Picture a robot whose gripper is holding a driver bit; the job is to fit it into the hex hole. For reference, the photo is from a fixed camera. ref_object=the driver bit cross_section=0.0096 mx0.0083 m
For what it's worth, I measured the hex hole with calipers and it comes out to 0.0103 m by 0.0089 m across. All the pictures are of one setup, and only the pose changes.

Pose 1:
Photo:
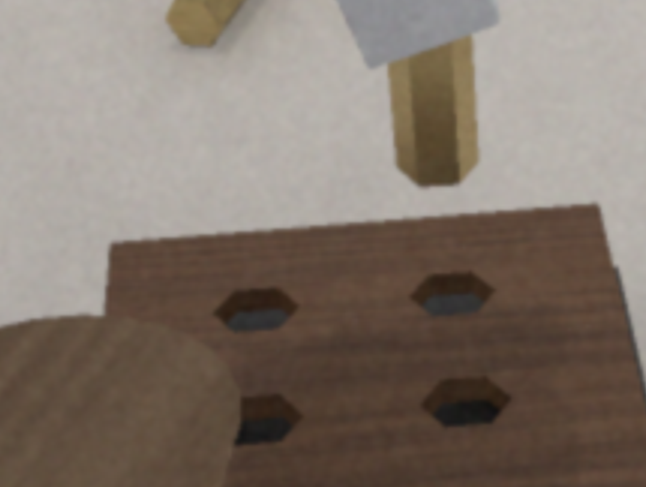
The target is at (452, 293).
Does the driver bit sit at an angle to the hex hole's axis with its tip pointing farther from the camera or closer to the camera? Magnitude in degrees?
farther, 4°

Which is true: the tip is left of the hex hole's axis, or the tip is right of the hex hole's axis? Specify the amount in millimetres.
left, 0.6 mm

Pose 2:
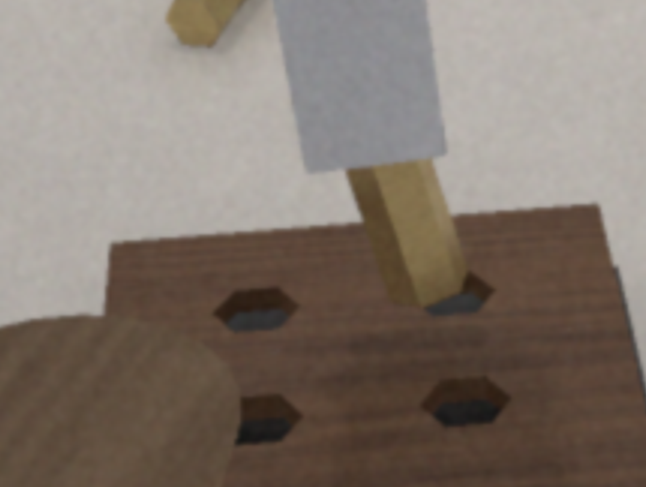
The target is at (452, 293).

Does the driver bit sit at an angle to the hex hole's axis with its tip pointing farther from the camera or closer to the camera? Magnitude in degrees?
closer, 4°

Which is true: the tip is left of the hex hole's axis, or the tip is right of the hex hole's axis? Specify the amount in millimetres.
left, 2.4 mm

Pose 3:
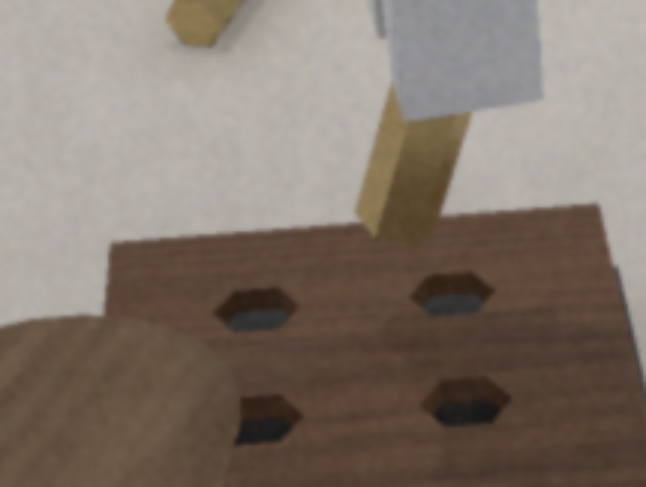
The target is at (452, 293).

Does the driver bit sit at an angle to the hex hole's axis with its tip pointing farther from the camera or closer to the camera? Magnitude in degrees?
farther, 2°

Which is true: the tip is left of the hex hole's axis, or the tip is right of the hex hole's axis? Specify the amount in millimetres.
left, 6.1 mm

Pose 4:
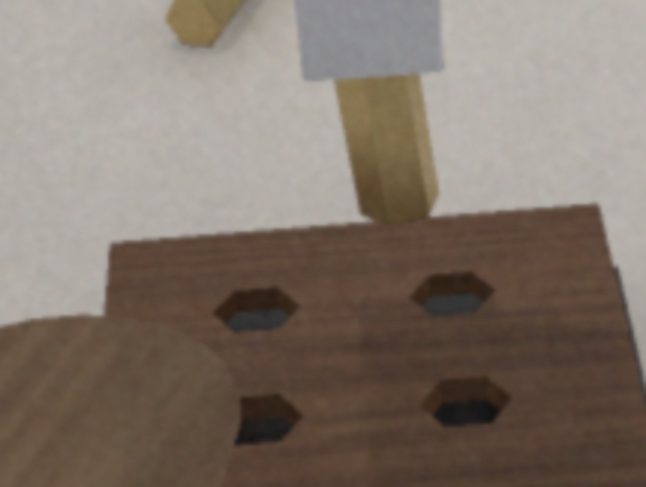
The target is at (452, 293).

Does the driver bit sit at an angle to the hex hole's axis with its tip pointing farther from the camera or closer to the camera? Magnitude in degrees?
closer, 2°

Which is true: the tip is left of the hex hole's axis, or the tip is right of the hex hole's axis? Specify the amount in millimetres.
left, 5.2 mm

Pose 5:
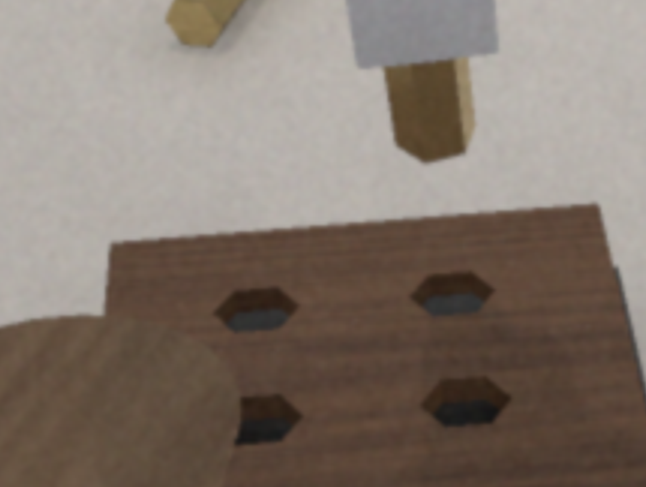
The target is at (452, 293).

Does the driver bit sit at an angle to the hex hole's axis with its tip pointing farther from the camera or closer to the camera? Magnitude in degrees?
farther, 14°

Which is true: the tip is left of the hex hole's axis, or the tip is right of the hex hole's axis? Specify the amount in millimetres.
left, 0.6 mm

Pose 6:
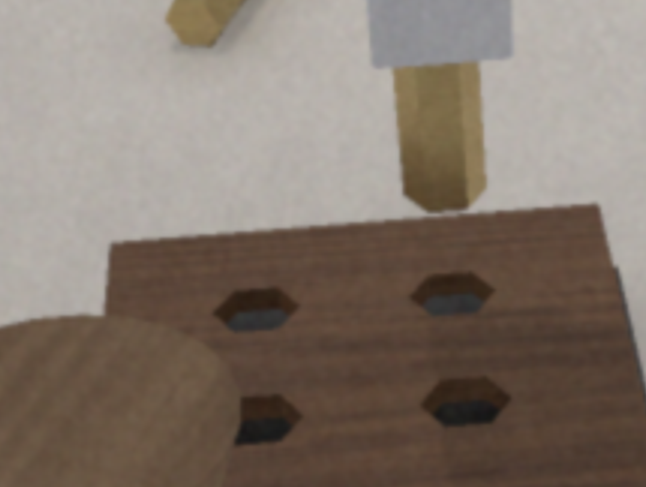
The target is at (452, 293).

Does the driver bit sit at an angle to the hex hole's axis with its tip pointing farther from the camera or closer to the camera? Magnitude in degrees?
0°

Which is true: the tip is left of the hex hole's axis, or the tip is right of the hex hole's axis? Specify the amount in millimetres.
0.0 mm

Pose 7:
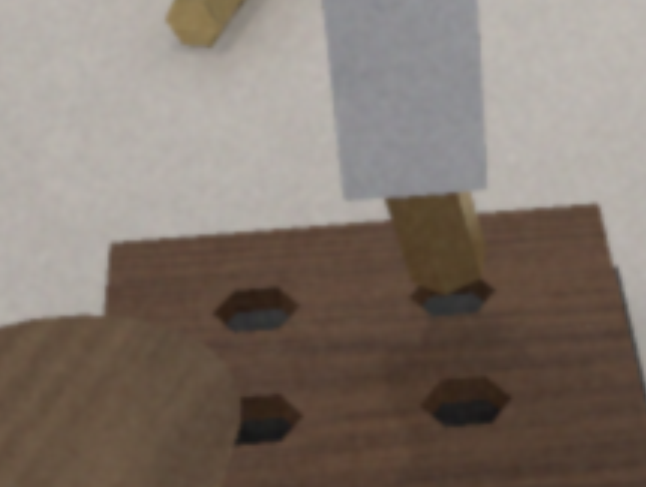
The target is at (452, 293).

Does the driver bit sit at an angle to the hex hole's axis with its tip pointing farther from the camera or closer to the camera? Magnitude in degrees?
farther, 13°

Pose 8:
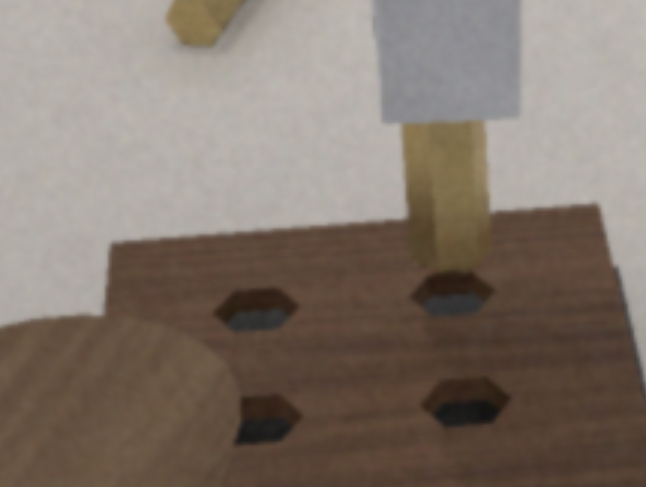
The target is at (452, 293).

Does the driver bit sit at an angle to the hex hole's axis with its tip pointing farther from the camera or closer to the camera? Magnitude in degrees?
closer, 7°

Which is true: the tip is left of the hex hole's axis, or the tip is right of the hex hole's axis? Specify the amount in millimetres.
right, 0.2 mm
